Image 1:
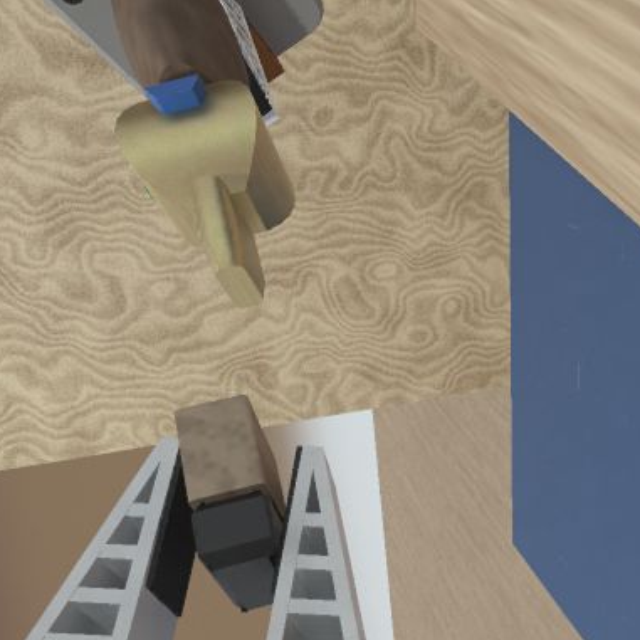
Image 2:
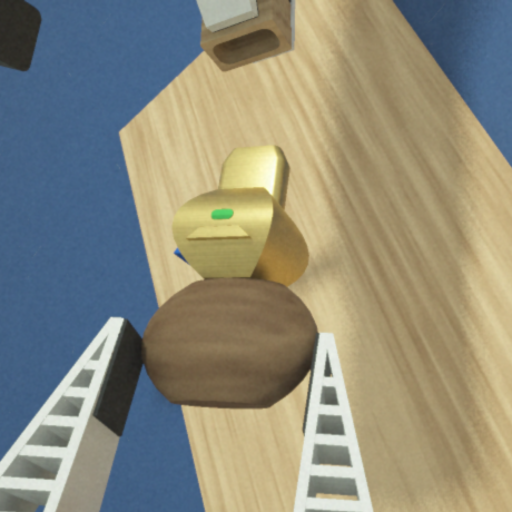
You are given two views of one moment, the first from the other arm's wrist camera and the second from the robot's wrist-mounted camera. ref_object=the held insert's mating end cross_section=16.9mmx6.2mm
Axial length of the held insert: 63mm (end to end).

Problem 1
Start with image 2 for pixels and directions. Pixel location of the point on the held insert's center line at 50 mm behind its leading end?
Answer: [228, 346]
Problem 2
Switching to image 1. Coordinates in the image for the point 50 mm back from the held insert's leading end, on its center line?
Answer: [185, 50]
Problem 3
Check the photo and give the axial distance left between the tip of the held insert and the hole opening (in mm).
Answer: 27.4 mm
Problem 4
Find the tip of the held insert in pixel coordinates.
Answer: [240, 287]
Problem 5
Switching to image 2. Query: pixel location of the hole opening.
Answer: [246, 47]
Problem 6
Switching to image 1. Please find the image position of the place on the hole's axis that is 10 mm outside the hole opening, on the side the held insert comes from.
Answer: [218, 383]
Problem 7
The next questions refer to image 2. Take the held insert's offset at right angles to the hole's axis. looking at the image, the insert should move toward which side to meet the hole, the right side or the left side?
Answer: the left side
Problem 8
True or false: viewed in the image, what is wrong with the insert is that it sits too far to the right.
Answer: True
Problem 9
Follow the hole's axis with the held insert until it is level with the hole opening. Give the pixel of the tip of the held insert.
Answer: [260, 64]
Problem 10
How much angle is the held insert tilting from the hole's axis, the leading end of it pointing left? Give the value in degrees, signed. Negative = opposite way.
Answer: -7
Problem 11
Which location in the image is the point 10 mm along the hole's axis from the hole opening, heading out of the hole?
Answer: [245, 78]
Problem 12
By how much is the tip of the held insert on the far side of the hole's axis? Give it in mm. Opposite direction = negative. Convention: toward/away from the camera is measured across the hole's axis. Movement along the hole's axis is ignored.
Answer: 5.1
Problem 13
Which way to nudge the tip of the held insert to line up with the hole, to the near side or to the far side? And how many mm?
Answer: near side, 5.1 mm
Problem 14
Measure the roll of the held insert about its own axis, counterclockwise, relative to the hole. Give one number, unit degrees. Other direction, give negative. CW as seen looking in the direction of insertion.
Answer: -7
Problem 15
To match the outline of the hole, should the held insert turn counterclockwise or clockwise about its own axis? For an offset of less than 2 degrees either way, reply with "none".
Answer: counterclockwise
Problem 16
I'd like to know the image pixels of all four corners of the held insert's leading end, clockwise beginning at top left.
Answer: [230, 148], [278, 144], [286, 155], [239, 158]
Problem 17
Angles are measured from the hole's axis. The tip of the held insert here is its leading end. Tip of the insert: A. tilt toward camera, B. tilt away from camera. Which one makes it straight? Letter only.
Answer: B
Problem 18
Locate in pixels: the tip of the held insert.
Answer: [258, 151]
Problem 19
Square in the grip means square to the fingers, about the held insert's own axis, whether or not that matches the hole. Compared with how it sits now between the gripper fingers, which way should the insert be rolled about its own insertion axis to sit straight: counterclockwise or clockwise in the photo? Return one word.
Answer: clockwise
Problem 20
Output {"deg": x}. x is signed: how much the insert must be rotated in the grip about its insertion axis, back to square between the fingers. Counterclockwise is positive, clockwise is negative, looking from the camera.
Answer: {"deg": -14}
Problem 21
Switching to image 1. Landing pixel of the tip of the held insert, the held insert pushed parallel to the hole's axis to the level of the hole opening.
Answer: [270, 428]
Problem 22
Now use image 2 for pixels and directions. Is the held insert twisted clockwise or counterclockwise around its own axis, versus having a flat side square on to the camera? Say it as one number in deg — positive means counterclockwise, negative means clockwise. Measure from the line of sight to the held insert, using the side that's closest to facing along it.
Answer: 30
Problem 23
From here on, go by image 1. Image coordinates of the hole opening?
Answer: [228, 438]
